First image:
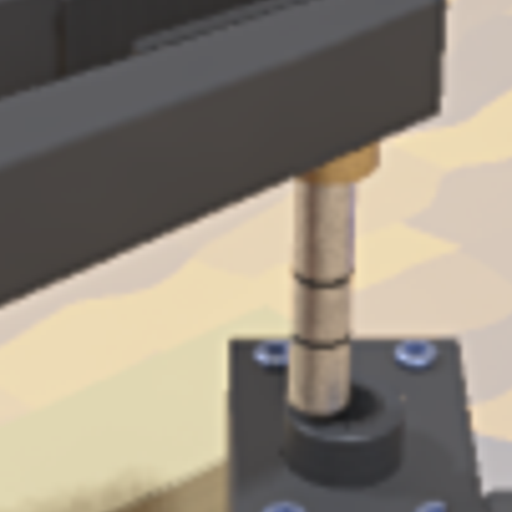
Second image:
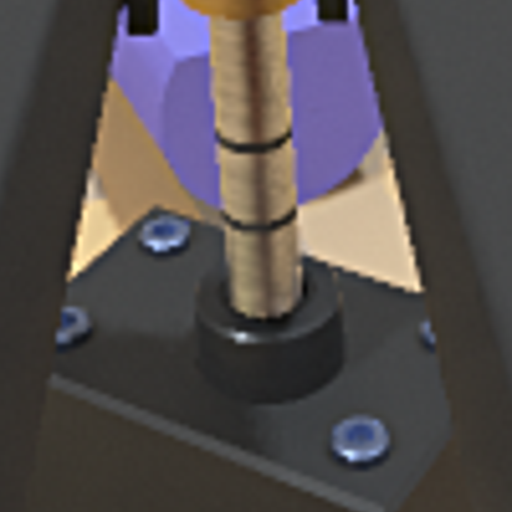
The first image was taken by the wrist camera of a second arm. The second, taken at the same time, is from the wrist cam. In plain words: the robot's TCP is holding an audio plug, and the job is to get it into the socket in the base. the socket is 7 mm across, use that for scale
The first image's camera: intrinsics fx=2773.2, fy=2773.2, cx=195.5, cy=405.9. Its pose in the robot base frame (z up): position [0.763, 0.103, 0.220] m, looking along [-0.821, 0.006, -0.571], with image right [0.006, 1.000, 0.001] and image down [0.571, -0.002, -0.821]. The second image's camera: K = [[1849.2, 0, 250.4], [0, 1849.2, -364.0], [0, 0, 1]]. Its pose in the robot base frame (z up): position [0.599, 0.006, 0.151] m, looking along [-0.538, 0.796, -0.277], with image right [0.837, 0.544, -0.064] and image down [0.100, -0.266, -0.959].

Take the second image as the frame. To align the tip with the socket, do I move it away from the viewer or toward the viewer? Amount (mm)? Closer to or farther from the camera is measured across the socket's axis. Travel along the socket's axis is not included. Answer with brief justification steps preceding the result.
The second image: tip at (266, 302), socket at (267, 290)
The first image: tip at (318, 403), socket at (344, 403)
Let g be the gap along the axis, d the offset away from the second image's camera, and s the offset to the right in the second image
s ≈ -0.1 mm
In the second image it looks -1.0 mm out along the axis: 0.81 g + 0.58 d = -1.0
In the first image it looks -2.8 mm across the axis (right is positive): 0.77 d + 0.63 s = -2.8
Solving: g = 1.3 mm, d = -3.6 mm
Final answer: 3.6 mm away
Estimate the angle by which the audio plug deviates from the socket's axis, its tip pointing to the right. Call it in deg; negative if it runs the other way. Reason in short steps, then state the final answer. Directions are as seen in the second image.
Tip at (266, 302)
20 mm back along its center line: (251, 96)
If it were straight, that would be at (251, 96)
The difference has a component of 0.0 px to the left
At about 12.0 px/mm, that's 0.0 / 12.0 = 0.0 mm
Its top leans asin(0.0 / 20) = 0° that way
Final answer: 0
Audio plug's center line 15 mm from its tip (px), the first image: (322, 285)
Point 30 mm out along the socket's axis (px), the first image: (354, 160)
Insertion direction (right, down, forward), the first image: [0.00, 0.82, 0.57]
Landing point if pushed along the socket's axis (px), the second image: (267, 315)
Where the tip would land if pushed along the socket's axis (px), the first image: (318, 413)
